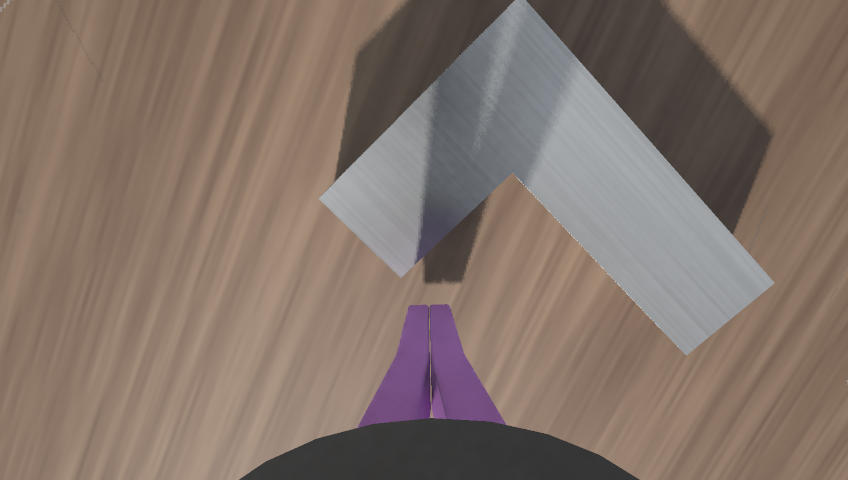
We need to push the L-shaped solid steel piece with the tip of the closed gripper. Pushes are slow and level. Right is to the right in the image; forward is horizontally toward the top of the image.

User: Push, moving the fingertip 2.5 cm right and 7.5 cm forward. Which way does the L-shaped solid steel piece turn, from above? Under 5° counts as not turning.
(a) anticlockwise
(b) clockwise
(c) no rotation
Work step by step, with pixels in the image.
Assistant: The push goes from (429, 331) to (532, 38).
In the image, it goes mostly up.
The center of mass is at (543, 179).
The push's line passes left of the center of mass.
Pushing up, left of the center of mass, turns it clockwise.
Answer: b
